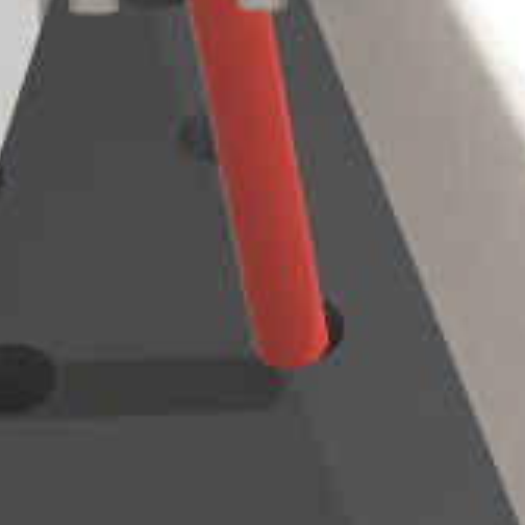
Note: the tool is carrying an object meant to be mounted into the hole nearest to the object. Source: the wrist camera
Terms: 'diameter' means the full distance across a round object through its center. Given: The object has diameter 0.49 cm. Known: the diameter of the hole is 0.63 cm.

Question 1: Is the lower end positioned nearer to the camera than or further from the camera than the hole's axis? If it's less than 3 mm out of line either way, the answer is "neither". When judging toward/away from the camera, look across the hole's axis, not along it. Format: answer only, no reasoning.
nearer
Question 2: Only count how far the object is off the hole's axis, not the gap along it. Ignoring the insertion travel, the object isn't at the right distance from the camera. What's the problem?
It's too close to the camera.
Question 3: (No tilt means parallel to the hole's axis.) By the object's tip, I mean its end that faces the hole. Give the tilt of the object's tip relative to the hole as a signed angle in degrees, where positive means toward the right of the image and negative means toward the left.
+8°
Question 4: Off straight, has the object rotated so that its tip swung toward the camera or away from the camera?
Toward the camera
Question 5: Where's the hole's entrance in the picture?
[298, 325]
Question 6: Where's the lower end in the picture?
[290, 341]
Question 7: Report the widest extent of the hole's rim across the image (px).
93 px
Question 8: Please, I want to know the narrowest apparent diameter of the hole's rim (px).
68 px
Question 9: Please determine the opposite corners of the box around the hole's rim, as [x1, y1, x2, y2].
[252, 292, 344, 360]
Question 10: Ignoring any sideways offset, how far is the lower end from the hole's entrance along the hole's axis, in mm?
3.5 mm
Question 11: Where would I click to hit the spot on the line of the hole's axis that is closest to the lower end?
[298, 287]
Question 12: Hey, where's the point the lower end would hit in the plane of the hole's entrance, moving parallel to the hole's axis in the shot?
[290, 380]
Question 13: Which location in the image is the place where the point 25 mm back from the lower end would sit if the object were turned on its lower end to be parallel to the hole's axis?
[288, 34]
